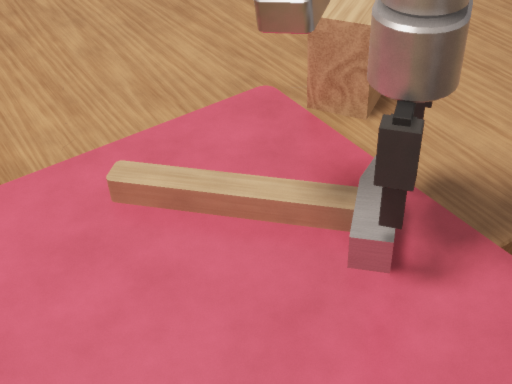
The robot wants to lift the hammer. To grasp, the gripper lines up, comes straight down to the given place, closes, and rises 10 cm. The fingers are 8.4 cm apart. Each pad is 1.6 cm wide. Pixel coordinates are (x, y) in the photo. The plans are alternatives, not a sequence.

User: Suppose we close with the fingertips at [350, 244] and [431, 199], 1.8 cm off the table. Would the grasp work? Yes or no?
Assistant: No

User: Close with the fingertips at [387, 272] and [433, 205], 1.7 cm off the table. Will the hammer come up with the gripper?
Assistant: No.
